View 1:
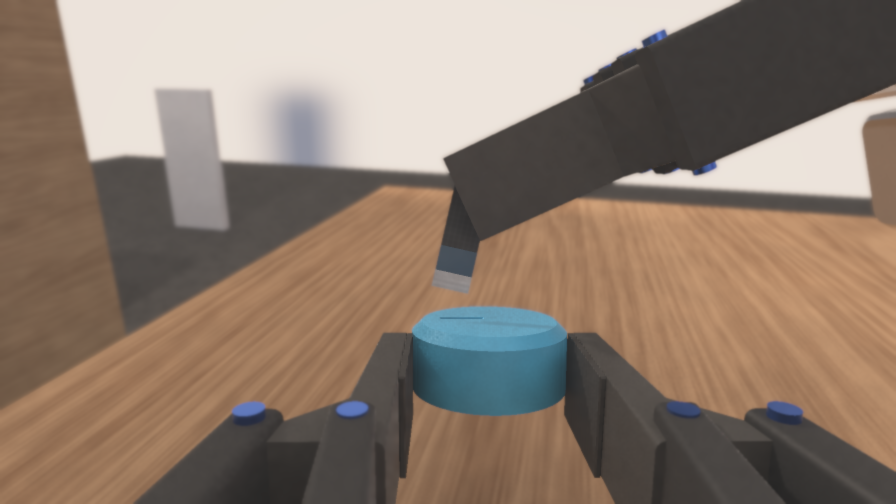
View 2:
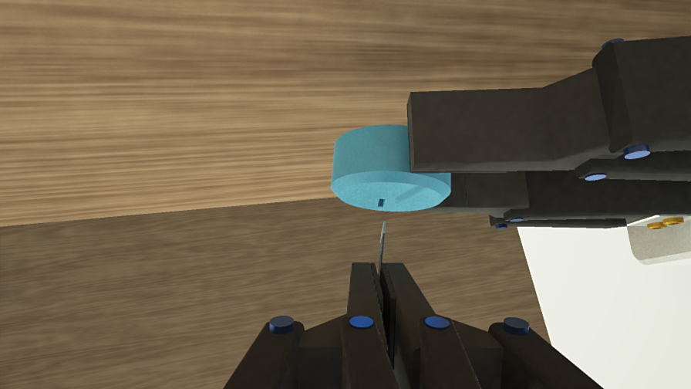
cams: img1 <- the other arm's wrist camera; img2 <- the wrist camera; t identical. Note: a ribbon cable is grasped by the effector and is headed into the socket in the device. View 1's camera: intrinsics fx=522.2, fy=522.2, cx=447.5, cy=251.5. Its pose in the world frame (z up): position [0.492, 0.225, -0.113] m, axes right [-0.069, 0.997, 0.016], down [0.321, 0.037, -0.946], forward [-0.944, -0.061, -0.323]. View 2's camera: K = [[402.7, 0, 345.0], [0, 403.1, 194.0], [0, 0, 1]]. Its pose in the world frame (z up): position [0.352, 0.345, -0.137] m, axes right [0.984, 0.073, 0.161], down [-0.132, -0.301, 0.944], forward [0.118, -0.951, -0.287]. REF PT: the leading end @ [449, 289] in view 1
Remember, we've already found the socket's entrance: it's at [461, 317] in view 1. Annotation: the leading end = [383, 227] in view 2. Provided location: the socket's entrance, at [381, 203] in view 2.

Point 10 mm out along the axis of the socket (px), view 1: [461, 277]
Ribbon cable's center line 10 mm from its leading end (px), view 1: [459, 248]
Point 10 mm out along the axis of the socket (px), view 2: [380, 233]
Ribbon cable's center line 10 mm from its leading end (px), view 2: [380, 256]
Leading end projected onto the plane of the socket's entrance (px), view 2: [384, 206]
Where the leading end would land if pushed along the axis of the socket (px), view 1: [449, 319]
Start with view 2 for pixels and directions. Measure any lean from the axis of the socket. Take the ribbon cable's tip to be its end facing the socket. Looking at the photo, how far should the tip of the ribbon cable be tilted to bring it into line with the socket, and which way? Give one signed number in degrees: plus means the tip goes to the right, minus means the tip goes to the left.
-2°
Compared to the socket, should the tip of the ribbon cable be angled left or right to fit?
Left.
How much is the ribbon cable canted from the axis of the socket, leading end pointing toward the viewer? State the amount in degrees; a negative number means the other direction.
-13
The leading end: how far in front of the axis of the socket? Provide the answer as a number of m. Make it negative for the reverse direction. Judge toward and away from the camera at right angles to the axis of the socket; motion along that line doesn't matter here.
-0.0030
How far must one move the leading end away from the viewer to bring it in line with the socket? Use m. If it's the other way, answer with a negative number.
-0.0030
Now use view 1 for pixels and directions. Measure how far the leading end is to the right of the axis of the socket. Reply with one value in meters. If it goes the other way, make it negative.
-0.0029
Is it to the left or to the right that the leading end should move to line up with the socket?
Right
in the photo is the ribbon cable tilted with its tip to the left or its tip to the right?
left
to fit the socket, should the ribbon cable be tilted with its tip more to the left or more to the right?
right
